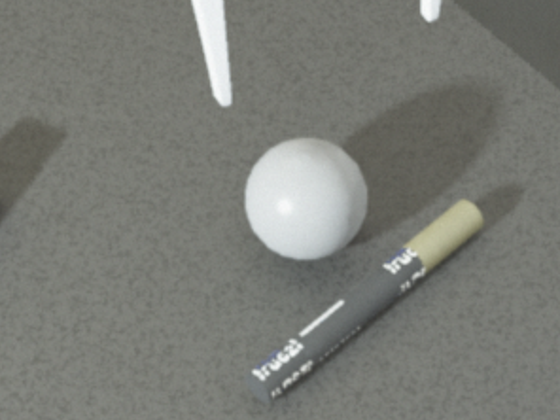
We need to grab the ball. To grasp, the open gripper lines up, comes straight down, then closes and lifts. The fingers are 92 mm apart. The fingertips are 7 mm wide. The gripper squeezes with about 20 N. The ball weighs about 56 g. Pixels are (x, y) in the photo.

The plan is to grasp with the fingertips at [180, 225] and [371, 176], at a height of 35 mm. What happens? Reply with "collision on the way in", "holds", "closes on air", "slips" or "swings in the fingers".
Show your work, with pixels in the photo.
Way in: clear.
The fingers overlap it by 22 mm from their tips.
Width at the pads: 53 mm
Once gripped, the pads press on it about 10° from head-on.
Weight: about 56 g
Center of mass: [306, 199], 3 mm horizontally from the middle of where it's gripped
The pads can hold that.
Answer: holds
